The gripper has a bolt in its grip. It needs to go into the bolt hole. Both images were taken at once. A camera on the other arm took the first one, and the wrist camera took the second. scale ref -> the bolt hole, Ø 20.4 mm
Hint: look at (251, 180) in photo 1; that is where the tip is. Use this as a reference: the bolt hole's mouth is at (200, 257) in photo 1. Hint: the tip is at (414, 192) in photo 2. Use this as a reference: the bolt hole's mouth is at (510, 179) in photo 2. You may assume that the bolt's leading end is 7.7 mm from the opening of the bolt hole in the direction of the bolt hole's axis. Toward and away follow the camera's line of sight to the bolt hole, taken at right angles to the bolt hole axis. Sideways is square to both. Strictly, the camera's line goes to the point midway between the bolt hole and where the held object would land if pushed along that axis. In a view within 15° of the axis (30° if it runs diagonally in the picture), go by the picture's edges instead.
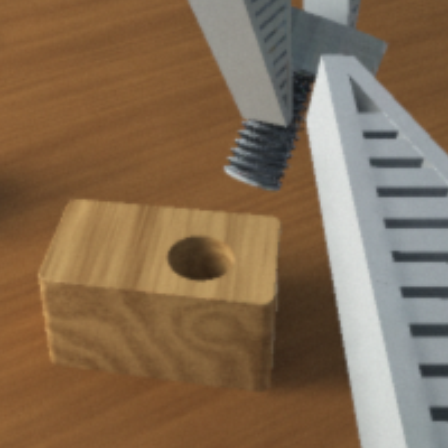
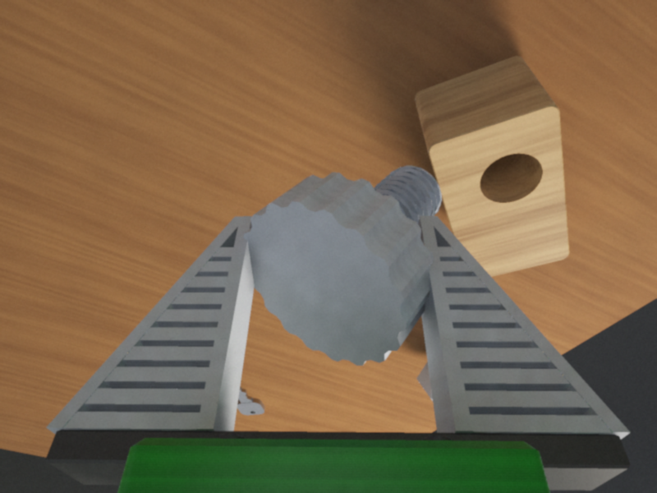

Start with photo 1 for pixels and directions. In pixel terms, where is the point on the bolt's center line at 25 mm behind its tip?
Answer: (279, 109)
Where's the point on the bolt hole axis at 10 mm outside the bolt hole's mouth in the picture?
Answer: (200, 232)
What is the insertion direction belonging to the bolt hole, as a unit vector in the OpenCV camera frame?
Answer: [0.06, 0.85, 0.52]
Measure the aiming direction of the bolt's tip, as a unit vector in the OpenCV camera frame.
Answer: [-0.34, 0.93, 0.13]
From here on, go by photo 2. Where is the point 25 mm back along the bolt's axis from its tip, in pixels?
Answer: (377, 229)
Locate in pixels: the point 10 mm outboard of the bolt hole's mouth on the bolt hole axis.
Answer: (519, 197)
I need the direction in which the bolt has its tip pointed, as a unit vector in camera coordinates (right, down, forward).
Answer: [0.55, -0.50, 0.67]
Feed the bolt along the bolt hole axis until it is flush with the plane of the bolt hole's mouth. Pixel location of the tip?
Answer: (411, 178)
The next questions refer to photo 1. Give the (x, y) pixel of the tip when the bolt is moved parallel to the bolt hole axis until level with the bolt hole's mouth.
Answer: (250, 199)
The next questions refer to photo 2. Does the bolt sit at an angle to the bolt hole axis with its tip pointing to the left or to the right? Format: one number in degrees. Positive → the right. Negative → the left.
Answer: +26
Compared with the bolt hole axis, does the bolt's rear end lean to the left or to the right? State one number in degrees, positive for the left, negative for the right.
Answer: +26
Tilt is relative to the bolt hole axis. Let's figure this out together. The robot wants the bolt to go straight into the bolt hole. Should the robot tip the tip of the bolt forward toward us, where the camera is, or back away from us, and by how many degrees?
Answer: Forward toward us, 21 degrees.
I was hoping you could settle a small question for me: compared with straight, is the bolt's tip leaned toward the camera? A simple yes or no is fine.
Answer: No
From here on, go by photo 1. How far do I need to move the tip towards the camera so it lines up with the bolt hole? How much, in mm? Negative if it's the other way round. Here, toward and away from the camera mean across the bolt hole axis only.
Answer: +29.7
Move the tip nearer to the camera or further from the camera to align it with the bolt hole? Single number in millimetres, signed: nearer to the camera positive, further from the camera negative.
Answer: +29.7
